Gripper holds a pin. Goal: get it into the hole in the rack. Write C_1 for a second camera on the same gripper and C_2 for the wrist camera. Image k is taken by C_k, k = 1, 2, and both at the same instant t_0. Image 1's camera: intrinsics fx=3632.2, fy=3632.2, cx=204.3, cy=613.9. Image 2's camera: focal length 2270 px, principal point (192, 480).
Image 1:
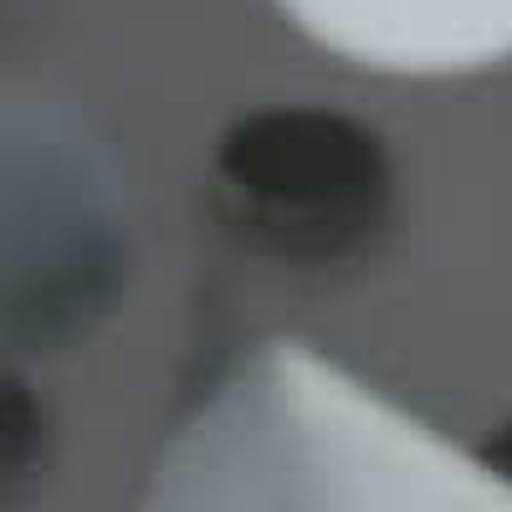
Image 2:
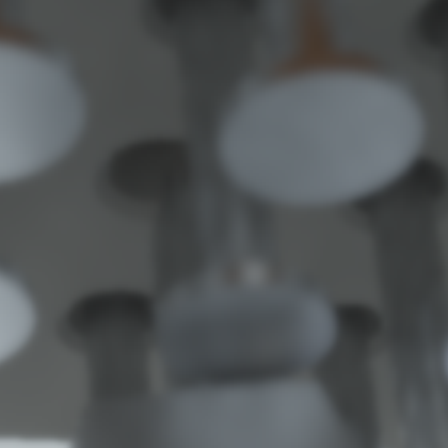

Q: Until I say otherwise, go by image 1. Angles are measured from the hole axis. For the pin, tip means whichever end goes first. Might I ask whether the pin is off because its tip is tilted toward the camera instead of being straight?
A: Yes
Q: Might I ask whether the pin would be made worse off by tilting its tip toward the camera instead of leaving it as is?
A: Yes
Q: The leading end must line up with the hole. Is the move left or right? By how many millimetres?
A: 1.1 mm right
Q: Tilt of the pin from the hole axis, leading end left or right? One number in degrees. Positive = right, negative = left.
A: 4.8
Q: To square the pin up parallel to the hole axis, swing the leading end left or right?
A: left
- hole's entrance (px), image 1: (298, 199)
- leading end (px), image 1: (258, 203)
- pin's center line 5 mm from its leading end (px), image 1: (245, 308)
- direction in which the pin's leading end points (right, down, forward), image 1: [0.08, -0.65, 0.75]
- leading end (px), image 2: (174, 172)
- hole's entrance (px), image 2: (158, 180)
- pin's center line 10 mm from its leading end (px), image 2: (192, 319)
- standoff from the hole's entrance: 0.2 mm
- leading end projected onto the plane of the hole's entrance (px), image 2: (174, 169)
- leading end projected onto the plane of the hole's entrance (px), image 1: (258, 200)
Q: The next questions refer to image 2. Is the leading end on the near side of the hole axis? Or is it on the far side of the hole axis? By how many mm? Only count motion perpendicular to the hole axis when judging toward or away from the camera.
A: 0.7 mm to the near side
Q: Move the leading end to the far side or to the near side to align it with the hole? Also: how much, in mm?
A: 0.7 mm to the far side
